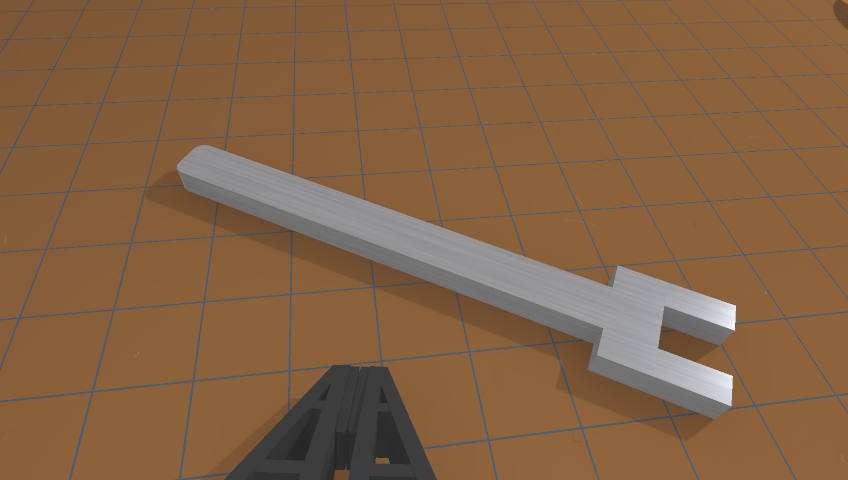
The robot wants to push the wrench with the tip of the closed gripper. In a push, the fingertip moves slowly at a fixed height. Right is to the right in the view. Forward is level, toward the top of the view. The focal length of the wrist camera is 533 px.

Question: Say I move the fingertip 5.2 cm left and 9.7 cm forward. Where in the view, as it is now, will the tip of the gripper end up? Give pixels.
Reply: [235, 123]

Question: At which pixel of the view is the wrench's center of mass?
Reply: [452, 260]

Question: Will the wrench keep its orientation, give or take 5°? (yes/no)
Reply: no
